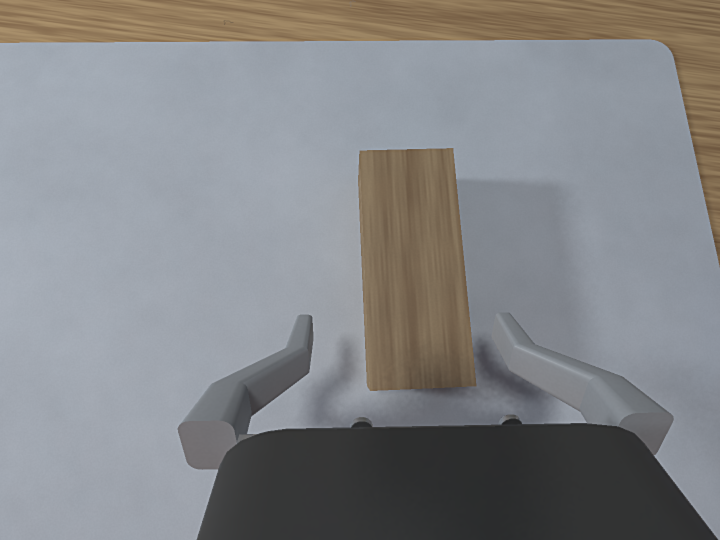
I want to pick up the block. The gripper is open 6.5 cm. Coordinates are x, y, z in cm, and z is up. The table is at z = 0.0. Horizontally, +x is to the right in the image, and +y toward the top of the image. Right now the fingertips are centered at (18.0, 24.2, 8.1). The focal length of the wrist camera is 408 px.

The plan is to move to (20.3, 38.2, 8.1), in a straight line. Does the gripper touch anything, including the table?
No

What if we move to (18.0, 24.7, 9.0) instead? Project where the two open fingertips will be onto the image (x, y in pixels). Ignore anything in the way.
(311, 312) and (501, 310)

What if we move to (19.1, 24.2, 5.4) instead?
(345, 332) and (497, 331)

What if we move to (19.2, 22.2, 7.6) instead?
(346, 387) and (525, 384)

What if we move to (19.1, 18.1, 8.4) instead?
(342, 521) and (543, 516)
